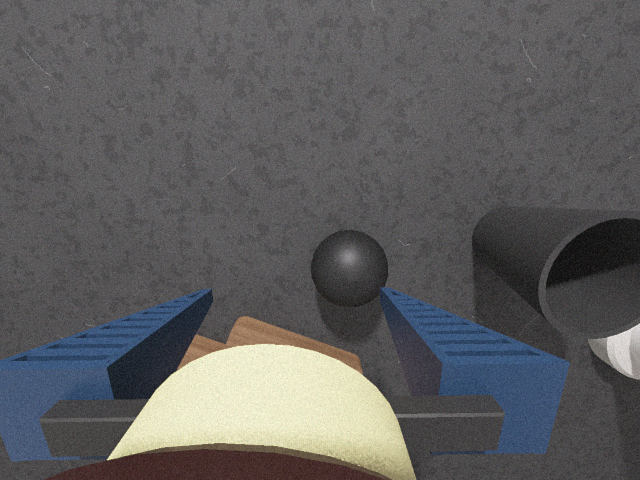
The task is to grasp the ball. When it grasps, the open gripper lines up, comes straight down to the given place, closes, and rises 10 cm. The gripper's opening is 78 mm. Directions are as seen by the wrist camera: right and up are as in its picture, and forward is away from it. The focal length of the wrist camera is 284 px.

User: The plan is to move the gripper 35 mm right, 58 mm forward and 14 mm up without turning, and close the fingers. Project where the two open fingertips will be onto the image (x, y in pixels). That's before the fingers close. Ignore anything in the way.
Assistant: [297, 256] and [412, 255]

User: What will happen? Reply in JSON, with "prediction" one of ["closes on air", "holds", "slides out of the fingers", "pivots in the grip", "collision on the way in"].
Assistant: {"prediction": "holds"}

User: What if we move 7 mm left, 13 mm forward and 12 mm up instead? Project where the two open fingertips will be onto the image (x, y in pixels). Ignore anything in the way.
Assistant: [208, 267] and [360, 265]

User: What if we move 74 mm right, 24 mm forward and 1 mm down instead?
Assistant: [364, 288] and [505, 287]
